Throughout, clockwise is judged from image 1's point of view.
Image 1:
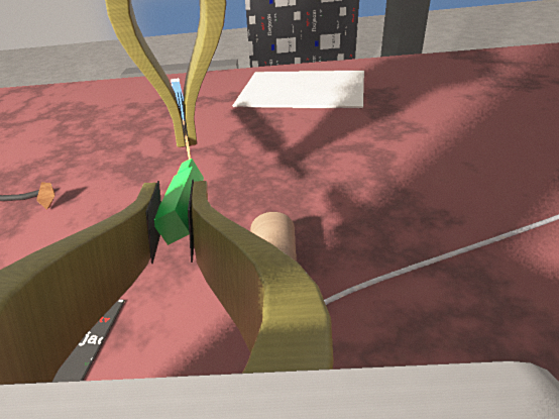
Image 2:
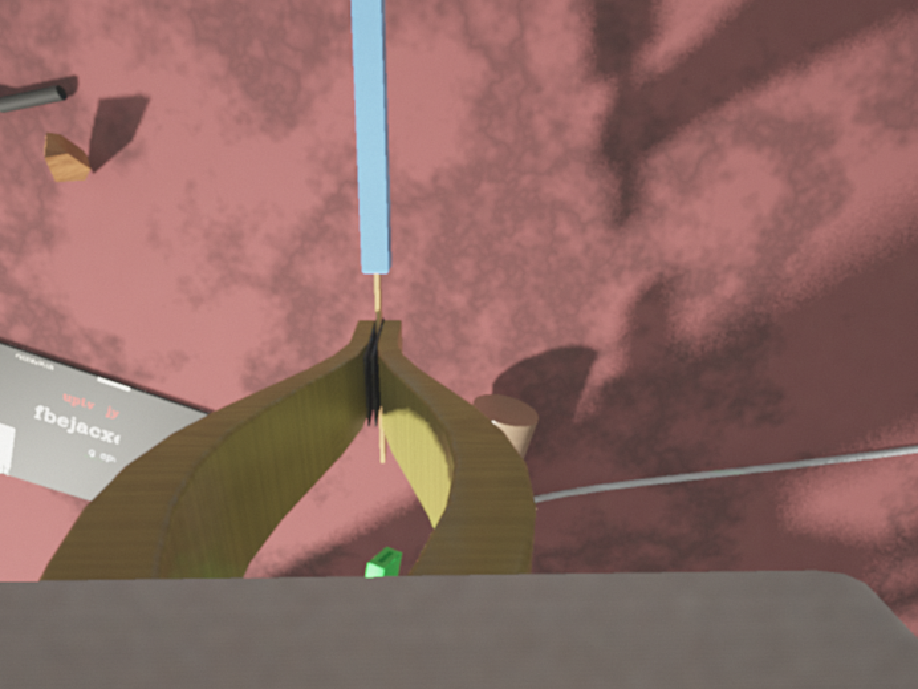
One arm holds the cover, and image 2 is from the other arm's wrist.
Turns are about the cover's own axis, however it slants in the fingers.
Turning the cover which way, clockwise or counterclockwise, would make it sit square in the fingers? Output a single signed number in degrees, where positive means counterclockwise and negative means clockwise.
-28
